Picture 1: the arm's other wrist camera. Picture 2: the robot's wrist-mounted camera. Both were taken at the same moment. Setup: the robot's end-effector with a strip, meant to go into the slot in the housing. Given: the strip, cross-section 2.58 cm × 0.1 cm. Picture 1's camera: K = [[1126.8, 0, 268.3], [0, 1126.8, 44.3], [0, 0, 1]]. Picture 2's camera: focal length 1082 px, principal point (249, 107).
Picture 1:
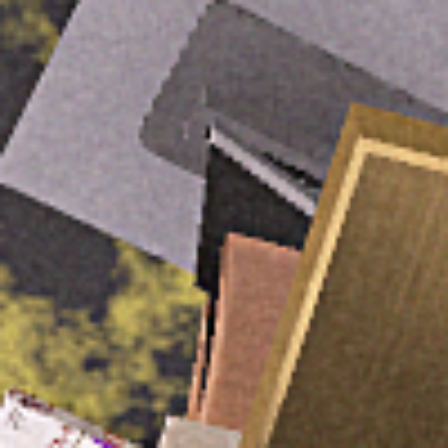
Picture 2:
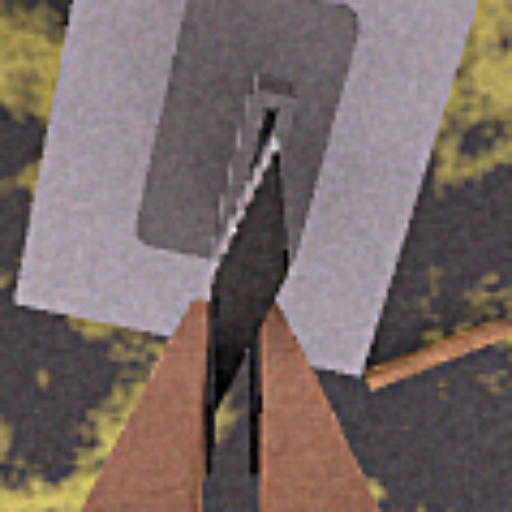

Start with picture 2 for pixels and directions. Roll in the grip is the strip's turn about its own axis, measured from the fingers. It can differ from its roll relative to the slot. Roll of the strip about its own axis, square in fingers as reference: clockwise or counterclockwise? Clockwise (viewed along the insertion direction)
clockwise

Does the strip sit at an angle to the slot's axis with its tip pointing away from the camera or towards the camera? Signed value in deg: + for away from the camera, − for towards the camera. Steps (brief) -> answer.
Tip at (244, 193)
50 mm back along its center line: (245, 337)
If it were straight, that would be at (245, 337)
The difference has a component of 0.0 px away from the camera
At about 6.57 px/mm, that's 0.0 / 6.57 = 0.0 mm
Its rear end leans asin(0.0 / 50) = 0° that way
Answer: 0

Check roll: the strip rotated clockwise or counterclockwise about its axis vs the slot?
clockwise
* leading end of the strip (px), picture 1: (271, 165)
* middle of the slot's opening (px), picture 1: (275, 164)
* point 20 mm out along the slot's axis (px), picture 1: (276, 215)
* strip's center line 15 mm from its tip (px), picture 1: (272, 203)
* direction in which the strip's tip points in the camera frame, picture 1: [0.00, -0.31, 0.95]
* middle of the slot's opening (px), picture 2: (254, 177)
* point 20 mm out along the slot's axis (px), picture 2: (255, 223)
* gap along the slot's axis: 4.7 mm
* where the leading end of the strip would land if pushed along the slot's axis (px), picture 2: (244, 183)
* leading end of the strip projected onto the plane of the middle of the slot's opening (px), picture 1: (271, 154)

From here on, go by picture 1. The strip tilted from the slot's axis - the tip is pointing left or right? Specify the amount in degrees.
0°
